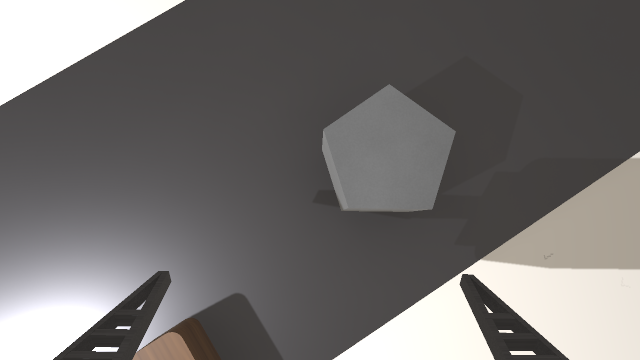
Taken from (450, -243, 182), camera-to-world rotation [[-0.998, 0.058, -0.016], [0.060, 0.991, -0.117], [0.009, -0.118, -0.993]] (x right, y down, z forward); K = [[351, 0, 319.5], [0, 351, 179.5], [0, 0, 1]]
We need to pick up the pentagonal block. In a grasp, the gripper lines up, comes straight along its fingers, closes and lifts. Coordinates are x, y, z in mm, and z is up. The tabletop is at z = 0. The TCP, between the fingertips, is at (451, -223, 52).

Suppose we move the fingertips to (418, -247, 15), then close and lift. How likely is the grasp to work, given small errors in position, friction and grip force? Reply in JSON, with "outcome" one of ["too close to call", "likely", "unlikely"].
{"outcome": "likely"}

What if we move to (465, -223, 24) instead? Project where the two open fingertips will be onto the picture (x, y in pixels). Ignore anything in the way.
(163, 268) and (403, 271)

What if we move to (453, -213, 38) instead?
(181, 296) and (445, 298)

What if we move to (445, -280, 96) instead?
(121, 72) and (529, 78)

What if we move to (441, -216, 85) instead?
(156, 318) and (550, 321)

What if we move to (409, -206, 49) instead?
(290, 314) and (577, 316)
